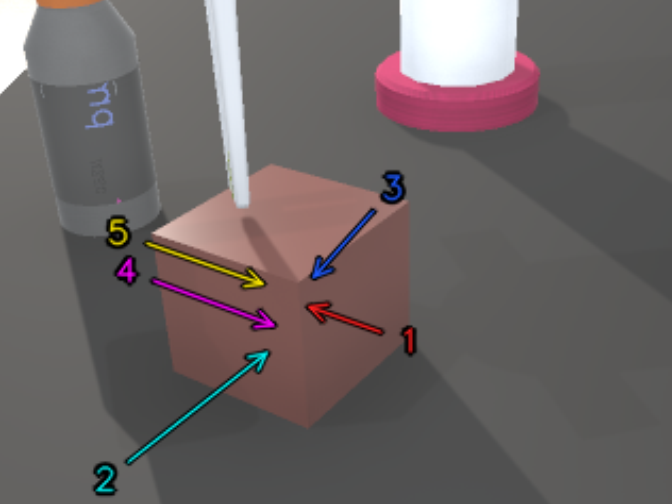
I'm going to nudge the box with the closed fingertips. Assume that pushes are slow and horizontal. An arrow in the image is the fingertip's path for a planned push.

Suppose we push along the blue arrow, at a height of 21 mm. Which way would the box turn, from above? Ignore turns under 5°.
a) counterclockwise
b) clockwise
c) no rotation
c
